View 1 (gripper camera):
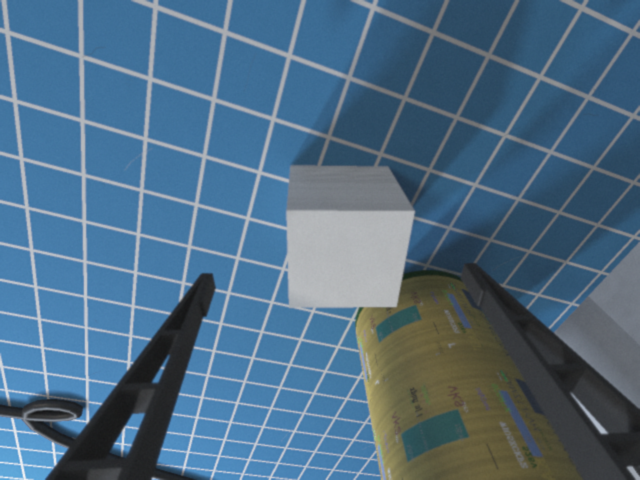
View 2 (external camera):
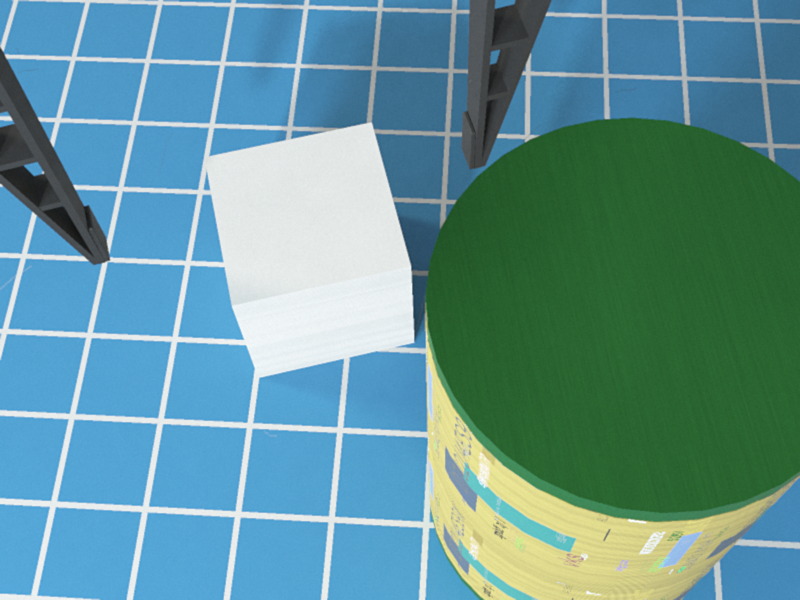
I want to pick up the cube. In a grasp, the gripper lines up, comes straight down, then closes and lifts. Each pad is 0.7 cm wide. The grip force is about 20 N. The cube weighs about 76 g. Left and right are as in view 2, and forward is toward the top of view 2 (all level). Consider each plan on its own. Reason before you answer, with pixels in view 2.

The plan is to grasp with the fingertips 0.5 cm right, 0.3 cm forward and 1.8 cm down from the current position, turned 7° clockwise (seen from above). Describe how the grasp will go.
Open fingertips: (146, 253) and (488, 202)
Their height above the table: 3.2 cm
Way in: clear.
The fingers overlap it by 1.1 cm from their tips.
Width at the pads: 4.3 cm
Once gripped, the pads press on it head-on.
Weight: about 76 g
Center of mass: (313, 253), 0.1 cm horizontally from the middle of where it's gripped
The pads can hold that.
Answer: It's held firmly, and lifts cleanly.

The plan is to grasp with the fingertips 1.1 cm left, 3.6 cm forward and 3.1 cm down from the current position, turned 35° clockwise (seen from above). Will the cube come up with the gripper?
Open fingertips: (127, 114) and (417, 194)
Their height above the table: 1.9 cm
Way in: clear.
The fingers overlap it by 2.5 cm from their tips.
They only catch its edge, so the first finger pushes it aside.
Answer: No.

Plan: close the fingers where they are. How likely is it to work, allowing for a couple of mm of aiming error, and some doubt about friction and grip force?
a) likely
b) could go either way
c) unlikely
Open fingertips: (108, 249) and (465, 159)
Their height above the table: 5.0 cm
Way in: clear.
Between the pads: nothing. They close 0.6 cm short of it.
Answer: c

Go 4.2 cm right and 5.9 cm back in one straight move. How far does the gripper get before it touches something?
Path of the gripper's tip: (289, 203) to (468, 429)
Height above the table: 5.0 cm to 5.0 cm
After 3.4 cm, a finger hits the can at (601, 119).
Answer: About 3.4 cm

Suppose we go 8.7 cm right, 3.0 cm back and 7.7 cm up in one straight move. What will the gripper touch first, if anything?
Path of the gripper's tip: (289, 203) to (750, 101)
Height above the table: 5.0 cm to 12.7 cm
Nothing is in the way.
Answer: Nothing

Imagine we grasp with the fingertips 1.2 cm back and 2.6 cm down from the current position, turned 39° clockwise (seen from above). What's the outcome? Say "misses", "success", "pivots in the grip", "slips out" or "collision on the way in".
Open fingertips: (148, 238) and (458, 355)
Their height above the table: 2.4 cm
Way in: a finger hits the can at (473, 182).
Answer: collision on the way in
